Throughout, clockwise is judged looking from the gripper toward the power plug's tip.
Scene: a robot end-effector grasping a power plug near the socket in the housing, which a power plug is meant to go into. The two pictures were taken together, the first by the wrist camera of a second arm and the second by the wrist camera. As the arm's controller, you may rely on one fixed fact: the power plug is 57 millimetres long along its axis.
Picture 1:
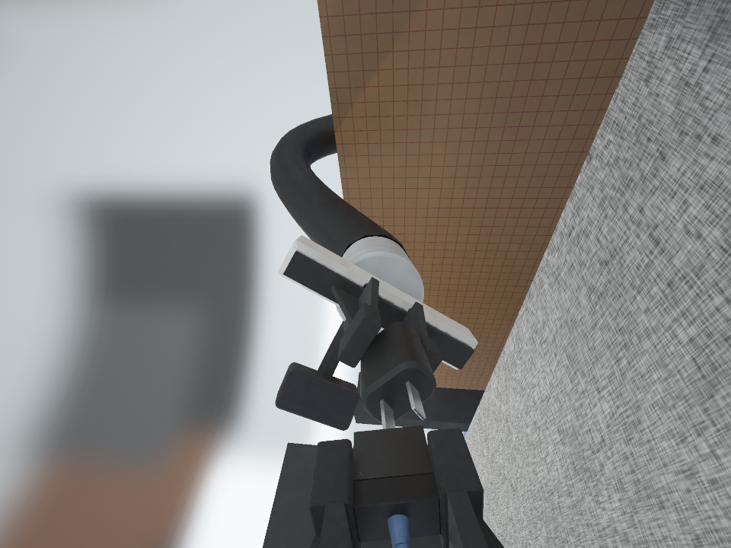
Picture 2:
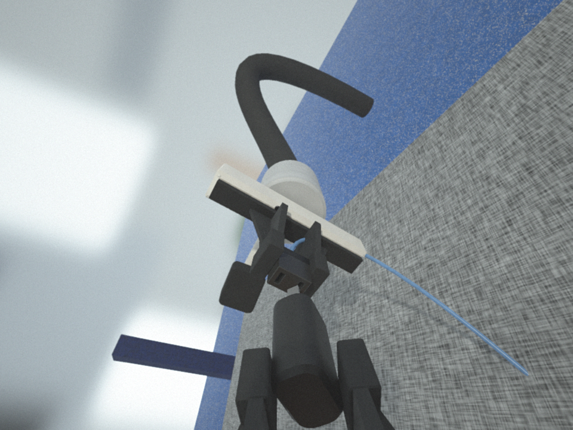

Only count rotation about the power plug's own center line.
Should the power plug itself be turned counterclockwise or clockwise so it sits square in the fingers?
clockwise
